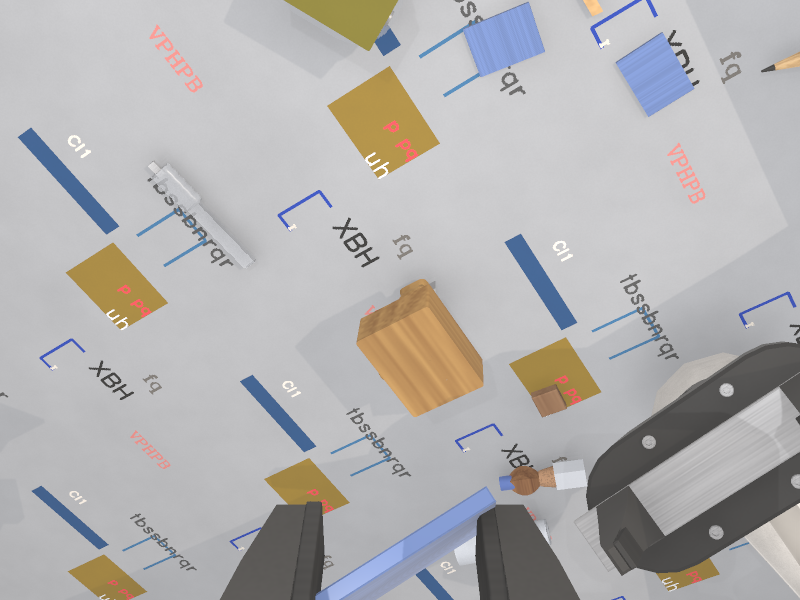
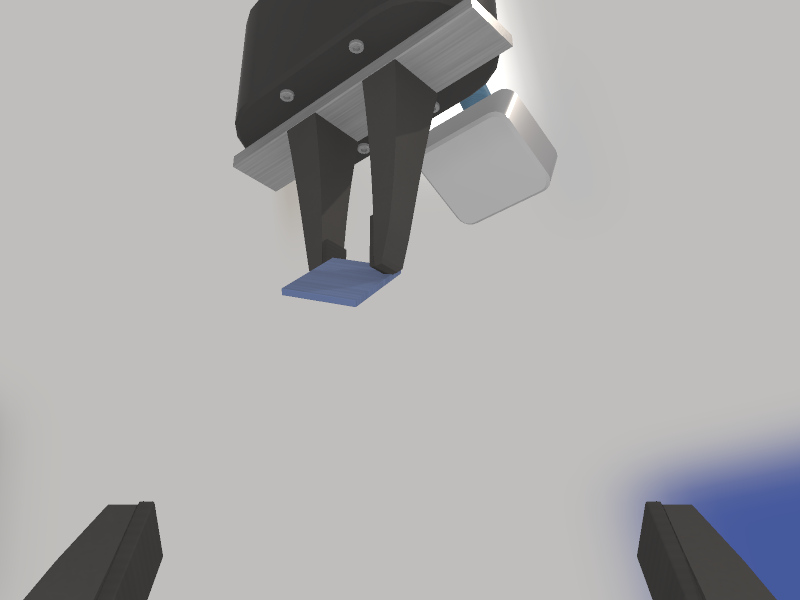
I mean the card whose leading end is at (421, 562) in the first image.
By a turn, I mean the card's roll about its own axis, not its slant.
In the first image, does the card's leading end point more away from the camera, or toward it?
away
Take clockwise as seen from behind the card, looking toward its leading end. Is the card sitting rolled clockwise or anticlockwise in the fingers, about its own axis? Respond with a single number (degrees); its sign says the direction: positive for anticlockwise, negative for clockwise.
+31
